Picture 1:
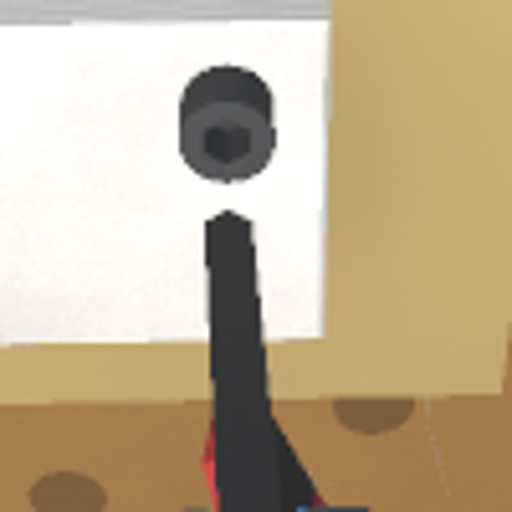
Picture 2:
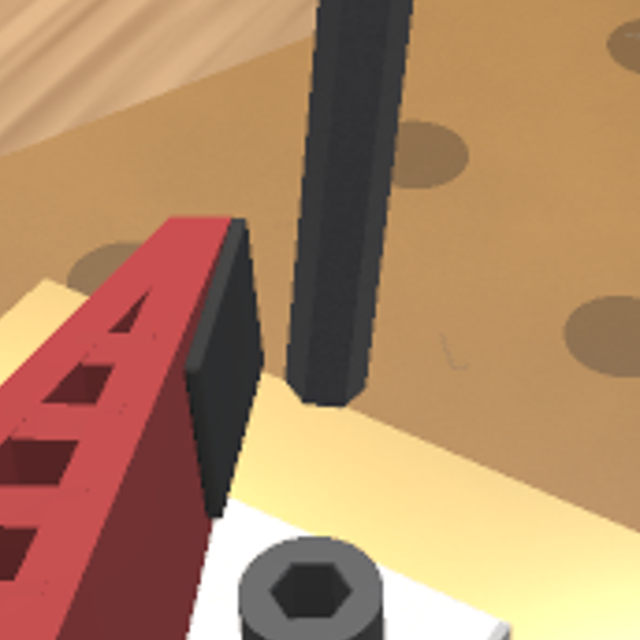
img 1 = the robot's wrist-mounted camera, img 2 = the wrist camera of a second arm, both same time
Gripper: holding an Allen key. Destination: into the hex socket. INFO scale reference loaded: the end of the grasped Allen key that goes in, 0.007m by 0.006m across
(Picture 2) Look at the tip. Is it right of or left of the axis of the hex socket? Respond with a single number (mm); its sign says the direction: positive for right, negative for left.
+2.2

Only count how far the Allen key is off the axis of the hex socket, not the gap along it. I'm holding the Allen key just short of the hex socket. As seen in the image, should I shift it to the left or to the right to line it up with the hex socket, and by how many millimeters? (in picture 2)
To the left, 2.2 mm

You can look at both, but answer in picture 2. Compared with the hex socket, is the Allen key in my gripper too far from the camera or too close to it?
It's too far from the camera.

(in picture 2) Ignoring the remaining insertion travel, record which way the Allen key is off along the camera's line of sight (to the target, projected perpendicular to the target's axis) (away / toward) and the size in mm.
Away, 2.6 mm

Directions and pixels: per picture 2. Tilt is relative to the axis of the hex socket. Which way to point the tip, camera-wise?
Away from the camera.

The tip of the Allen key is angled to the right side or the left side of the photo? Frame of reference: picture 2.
It is angled to the left side.

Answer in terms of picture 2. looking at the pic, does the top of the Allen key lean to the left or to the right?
right
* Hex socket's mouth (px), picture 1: (227, 143)
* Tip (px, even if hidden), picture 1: (228, 231)
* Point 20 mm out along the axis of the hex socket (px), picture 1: (227, 231)
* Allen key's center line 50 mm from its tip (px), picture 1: (246, 481)
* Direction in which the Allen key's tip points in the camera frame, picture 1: [-0.06, -0.58, 0.81]
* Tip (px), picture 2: (325, 387)
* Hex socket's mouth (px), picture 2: (310, 590)
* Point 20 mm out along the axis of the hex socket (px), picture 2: (302, 446)
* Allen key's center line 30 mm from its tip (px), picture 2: (356, 87)
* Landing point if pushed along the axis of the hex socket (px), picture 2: (333, 567)
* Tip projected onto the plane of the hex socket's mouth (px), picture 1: (228, 122)
